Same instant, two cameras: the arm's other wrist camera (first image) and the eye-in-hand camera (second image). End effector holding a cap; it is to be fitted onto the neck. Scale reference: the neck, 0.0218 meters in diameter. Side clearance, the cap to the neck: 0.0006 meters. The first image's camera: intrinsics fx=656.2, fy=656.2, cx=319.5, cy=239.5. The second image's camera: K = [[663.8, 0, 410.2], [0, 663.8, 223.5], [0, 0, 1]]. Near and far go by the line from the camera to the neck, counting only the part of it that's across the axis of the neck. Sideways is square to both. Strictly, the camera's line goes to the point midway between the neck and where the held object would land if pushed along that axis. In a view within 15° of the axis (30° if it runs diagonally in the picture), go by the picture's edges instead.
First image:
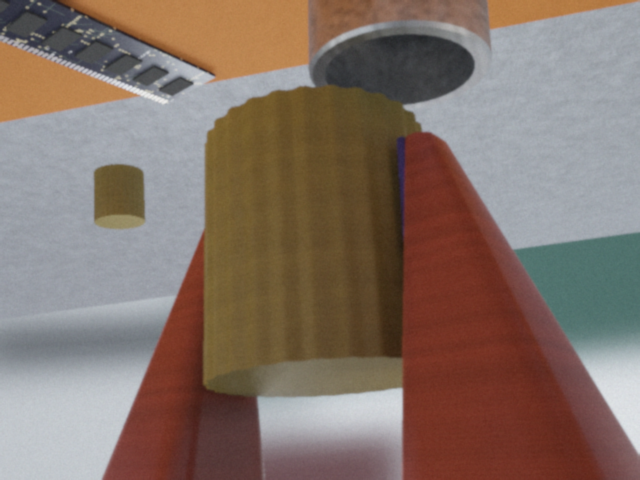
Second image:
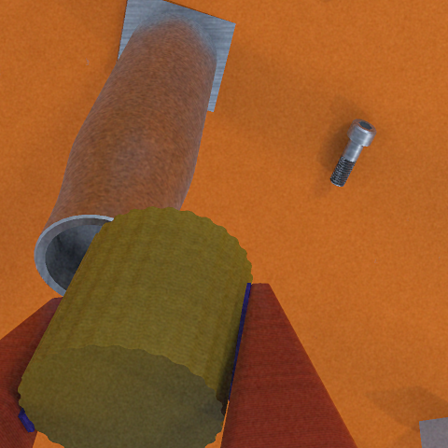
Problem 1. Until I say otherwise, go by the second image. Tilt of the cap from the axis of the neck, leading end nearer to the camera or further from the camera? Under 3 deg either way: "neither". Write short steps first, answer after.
If it were straight, the cap would be seen about 38° from end-on
It's seen about 44° from end-on
Its back end leans 44 - 38 = 6° further from the camera, so its leading end points nearer to the camera
So: Nearer

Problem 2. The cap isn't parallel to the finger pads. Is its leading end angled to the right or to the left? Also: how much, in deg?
2 deg right

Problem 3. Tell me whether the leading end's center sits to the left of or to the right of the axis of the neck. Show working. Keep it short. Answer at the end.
Leading end at [173, 269], neck at [97, 264]
Gap along the axis ≈ 5.2 mm
Pushed straight on, it lands at [176, 252]
Its miss has a component of 72.7 px to the right
Scale that way ≈ 5.68 px/mm
Offset = 72.7 / 5.68 = 12.8 mm
So: Right

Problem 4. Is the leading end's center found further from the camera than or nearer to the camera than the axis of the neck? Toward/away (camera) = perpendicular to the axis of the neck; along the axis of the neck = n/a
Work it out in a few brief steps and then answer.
The second image: leading end at [173, 269], neck at [97, 264]
The first image: leading end at [314, 146], neck at [399, 73]
Let g be the gap along the axis, d the offset away from the second image's camera, and s the offset to the right in the second image
s ≈ 12.8 mm
In the second image it looks -2.8 mm out along the axis: 0.63 g + 0.77 d - 0.06 s = -2.8
In the first image it looks 8.6 mm out along the axis: 0.89 g - 0.45 d + 0.07 s = 8.6
Solving: g = 5.2 mm, d = -6.9 mm
So: Nearer

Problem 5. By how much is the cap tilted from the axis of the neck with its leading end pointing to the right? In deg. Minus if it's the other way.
4

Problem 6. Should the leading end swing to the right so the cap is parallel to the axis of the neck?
No
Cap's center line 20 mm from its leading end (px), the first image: [323, 290]
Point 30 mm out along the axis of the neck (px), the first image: [410, 323]
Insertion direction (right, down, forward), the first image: [-0.01, -0.97, 0.23]
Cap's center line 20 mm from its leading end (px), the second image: [143, 353]
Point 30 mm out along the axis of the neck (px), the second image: [53, 385]
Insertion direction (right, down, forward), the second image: [-0.16, -0.56, 0.81]
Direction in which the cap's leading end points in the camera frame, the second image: [-0.05, -0.62, 0.78]
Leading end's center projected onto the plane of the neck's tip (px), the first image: [313, 110]

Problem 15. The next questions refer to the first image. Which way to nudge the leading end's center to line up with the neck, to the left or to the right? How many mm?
11.0 mm right

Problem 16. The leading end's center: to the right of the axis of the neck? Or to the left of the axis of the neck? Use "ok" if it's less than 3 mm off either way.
Left

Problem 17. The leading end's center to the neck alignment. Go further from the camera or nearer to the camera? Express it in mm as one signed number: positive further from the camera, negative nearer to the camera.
-9.5

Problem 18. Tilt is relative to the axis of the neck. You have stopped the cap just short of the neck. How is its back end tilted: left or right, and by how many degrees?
Right, 3°

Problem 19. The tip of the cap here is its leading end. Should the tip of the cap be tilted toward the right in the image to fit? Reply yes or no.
yes
